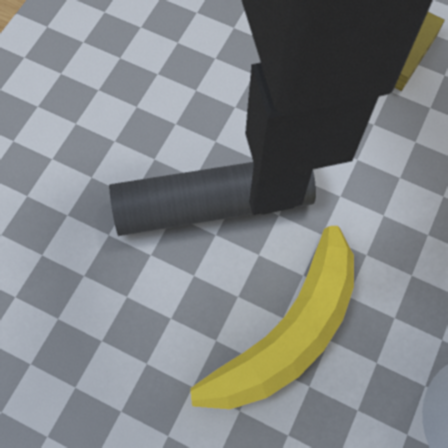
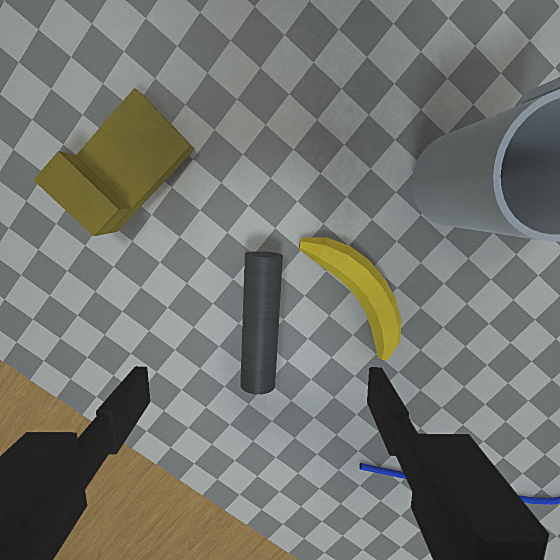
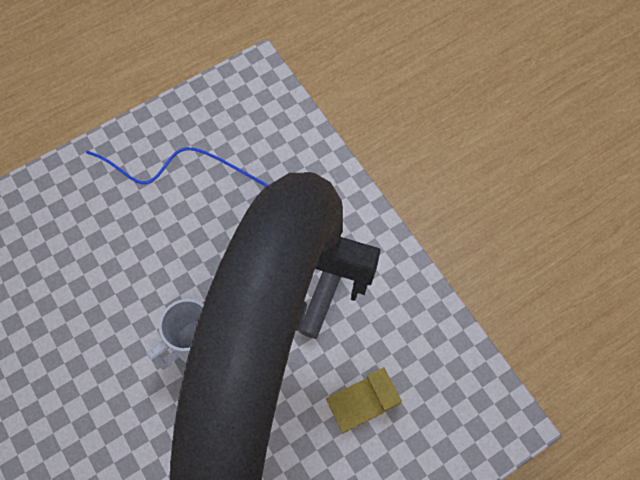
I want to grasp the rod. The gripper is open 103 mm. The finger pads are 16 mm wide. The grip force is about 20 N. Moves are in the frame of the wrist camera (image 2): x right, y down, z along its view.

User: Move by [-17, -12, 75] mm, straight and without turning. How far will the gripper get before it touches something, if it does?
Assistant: All the way

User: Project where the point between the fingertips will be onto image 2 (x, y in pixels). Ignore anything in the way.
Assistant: [241, 333]
